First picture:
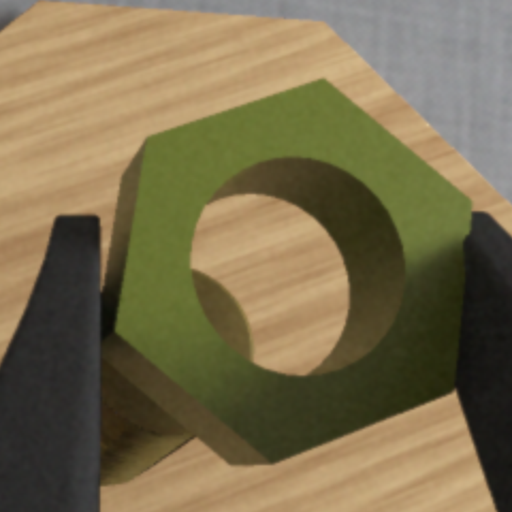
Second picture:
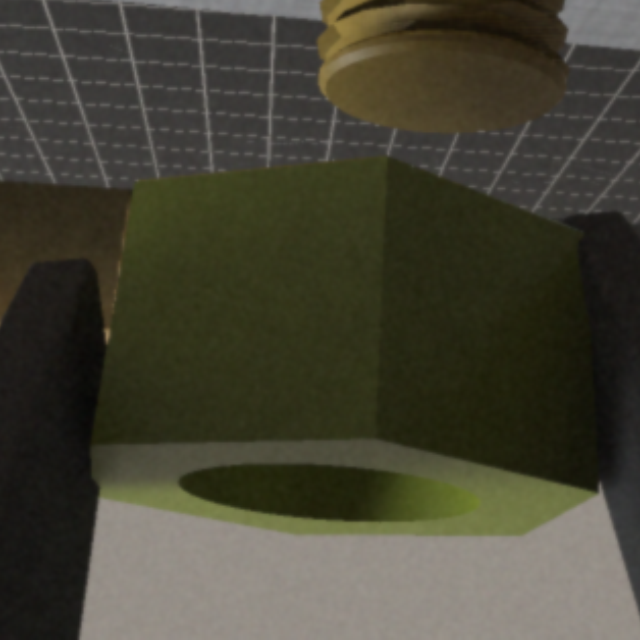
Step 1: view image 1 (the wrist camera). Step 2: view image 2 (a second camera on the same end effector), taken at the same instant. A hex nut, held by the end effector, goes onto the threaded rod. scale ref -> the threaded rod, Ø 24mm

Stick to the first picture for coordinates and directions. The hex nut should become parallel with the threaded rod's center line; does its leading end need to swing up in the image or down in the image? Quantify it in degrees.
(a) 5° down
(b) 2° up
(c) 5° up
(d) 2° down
a

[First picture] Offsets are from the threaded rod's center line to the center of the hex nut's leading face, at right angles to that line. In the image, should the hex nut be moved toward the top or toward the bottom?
Bottom

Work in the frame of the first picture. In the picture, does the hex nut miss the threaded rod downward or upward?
It misses upward in the picture.
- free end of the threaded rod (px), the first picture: x=171, y=346
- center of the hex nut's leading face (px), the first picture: x=255, y=289
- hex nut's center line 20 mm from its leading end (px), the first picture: x=298, y=264
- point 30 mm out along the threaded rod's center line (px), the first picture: x=217, y=295
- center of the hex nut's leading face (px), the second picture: x=343, y=248
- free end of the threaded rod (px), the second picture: x=441, y=94
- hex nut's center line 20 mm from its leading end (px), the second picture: x=329, y=489
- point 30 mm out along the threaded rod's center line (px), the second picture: x=437, y=449
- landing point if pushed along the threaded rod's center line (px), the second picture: x=350, y=108
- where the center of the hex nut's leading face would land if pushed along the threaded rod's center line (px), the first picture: x=232, y=312
